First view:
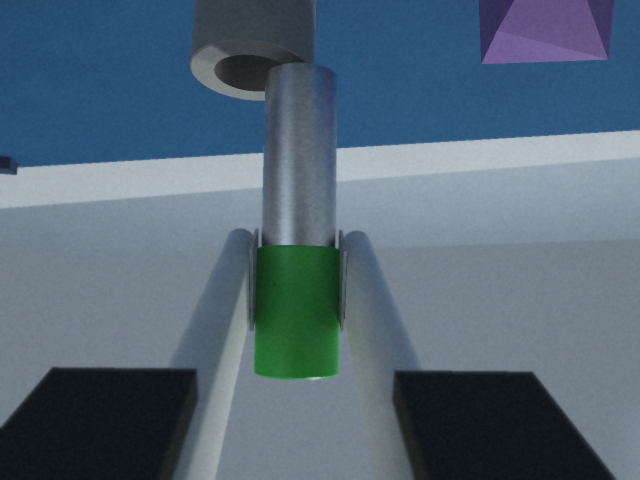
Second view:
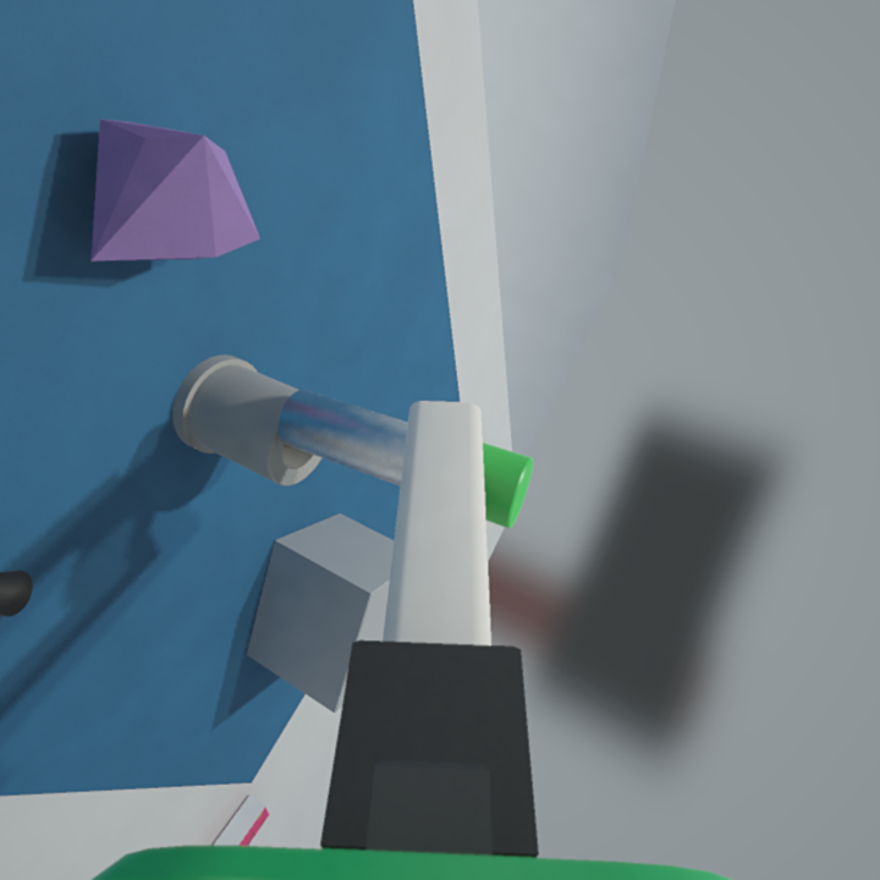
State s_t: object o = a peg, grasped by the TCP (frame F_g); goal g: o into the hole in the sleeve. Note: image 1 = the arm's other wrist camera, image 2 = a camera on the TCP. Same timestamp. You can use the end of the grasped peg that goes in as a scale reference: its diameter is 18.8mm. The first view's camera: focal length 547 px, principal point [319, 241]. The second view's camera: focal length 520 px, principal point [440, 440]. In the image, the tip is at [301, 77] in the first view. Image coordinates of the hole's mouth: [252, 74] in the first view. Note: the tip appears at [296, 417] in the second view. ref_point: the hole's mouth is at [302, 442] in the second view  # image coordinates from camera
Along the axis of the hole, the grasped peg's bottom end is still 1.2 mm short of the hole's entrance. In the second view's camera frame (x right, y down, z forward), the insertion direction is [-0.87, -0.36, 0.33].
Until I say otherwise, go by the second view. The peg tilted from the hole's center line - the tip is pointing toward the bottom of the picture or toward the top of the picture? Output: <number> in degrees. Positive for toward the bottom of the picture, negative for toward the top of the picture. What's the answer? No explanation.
5
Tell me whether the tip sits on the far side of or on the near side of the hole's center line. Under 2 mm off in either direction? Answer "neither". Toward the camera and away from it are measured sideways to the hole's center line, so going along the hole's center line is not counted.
Near side
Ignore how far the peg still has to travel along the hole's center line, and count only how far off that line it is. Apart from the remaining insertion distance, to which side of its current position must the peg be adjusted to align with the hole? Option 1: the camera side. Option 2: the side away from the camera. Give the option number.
2
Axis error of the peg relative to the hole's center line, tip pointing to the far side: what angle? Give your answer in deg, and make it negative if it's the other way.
-2
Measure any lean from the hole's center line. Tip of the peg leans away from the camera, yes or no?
No
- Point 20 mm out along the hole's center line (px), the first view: [248, 146]
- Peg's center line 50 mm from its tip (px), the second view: [437, 465]
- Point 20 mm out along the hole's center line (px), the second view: [350, 464]
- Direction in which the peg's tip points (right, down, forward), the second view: [-0.91, -0.29, 0.29]
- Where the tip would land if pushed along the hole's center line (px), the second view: [294, 416]
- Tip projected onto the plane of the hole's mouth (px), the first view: [301, 73]
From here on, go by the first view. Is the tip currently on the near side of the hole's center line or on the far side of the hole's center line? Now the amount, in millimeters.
Near side, 2 mm
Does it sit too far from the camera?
No.
